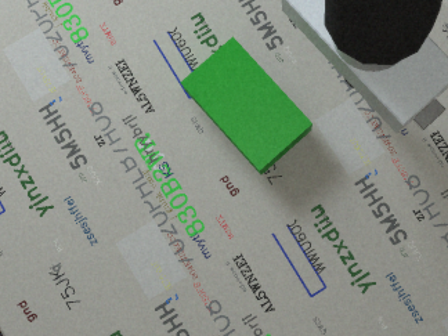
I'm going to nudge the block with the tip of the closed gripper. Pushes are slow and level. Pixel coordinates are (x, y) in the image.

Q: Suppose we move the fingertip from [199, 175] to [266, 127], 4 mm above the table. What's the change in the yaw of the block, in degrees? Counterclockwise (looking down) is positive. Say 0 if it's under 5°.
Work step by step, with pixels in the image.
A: In the image, it goes mostly right.
The center of mass is at [247, 106].
The push's line passes below the center of mass.
Pushing right, below the center of mass, turns it counterclockwise.
Answer: 21
